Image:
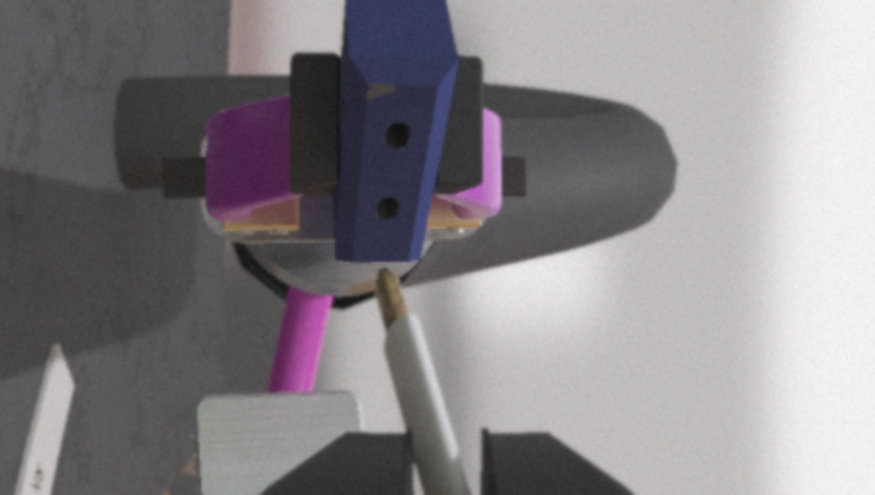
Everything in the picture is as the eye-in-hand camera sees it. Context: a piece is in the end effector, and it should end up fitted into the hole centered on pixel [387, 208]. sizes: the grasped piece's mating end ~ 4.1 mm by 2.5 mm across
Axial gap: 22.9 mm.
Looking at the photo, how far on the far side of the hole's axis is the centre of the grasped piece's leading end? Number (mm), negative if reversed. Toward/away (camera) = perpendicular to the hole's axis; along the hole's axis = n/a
-15.2

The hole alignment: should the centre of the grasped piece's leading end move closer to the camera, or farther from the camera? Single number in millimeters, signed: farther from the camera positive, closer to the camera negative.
15.2

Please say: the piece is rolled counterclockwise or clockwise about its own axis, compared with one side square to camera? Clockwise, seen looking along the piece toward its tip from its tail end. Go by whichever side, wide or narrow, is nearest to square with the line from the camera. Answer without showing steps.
clockwise

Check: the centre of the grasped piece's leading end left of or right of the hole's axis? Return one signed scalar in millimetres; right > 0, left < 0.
-1.4

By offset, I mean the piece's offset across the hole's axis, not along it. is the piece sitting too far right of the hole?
no

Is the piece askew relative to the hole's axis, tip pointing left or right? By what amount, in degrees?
left, 9 deg

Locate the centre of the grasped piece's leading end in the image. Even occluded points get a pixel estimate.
(382, 273)

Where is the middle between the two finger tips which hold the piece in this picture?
(447, 461)

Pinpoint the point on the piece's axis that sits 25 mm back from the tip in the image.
(439, 470)

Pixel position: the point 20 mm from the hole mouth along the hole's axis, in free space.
(399, 324)

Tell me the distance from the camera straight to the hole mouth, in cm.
12.4 cm

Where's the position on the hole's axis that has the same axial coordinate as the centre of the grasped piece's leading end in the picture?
(401, 342)

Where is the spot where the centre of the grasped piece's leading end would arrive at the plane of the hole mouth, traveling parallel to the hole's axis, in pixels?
(370, 133)

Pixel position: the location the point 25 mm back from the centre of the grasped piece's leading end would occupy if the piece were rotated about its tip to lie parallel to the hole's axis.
(401, 475)

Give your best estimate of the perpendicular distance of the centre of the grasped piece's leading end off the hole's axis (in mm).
15.2 mm
